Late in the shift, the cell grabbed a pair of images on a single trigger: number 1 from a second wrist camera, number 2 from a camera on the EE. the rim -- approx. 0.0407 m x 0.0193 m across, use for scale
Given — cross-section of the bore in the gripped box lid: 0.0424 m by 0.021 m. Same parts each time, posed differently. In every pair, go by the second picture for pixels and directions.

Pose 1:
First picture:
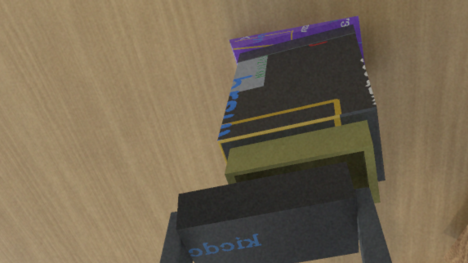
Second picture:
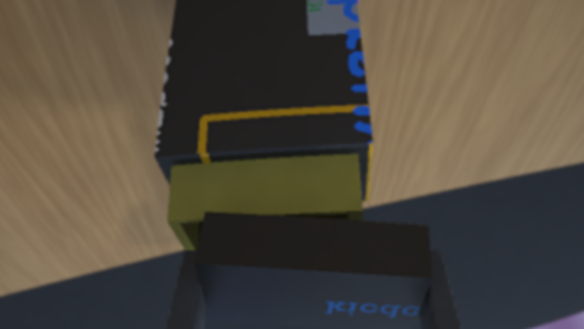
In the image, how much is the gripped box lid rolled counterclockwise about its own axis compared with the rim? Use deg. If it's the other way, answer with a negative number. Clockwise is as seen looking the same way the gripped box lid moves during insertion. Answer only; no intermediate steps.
-4

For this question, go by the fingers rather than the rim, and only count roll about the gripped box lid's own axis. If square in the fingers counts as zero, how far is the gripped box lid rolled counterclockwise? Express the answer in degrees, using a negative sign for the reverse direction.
0

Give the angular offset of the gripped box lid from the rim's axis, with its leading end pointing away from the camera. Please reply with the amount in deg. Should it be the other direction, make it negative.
+11

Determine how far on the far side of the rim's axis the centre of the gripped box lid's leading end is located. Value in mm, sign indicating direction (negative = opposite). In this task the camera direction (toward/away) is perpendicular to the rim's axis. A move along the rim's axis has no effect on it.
-1.4

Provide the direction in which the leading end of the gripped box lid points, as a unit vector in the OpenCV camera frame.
[0.08, -0.85, 0.53]

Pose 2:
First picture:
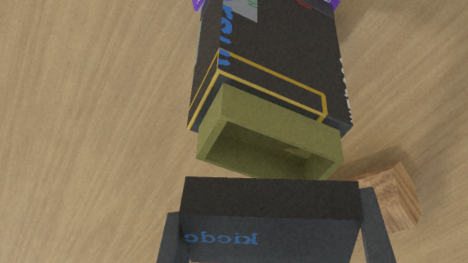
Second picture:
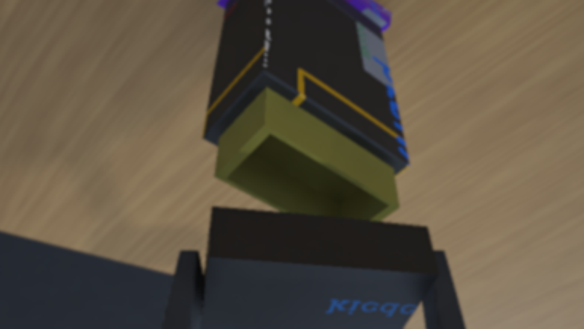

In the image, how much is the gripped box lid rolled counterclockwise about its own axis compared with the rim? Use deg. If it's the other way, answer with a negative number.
+28

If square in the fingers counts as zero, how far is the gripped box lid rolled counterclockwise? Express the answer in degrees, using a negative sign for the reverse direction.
-11

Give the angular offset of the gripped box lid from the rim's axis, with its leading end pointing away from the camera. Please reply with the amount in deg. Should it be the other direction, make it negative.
-1

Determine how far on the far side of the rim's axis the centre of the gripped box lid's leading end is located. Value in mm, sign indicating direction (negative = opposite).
+0.2

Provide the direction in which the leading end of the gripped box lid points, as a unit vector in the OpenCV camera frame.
[-0.05, -0.82, 0.57]

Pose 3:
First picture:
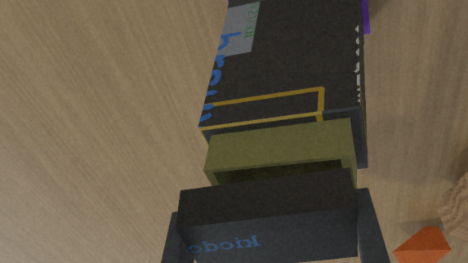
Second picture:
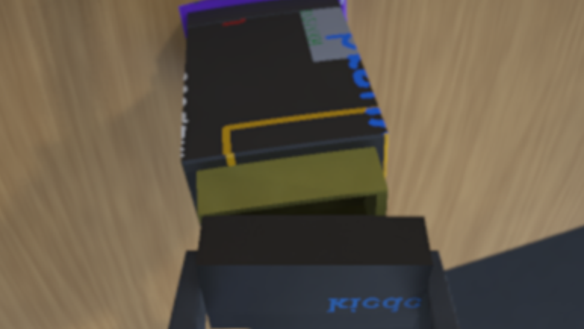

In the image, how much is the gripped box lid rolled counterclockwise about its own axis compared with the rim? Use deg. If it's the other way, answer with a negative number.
-4

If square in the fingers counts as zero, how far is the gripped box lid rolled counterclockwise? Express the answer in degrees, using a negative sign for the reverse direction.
0

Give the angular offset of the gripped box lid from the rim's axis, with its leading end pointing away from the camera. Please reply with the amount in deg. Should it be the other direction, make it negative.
0

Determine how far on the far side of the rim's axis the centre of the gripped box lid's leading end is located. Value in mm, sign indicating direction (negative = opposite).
-0.4

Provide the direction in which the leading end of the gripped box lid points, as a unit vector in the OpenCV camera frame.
[0.00, -0.81, 0.58]
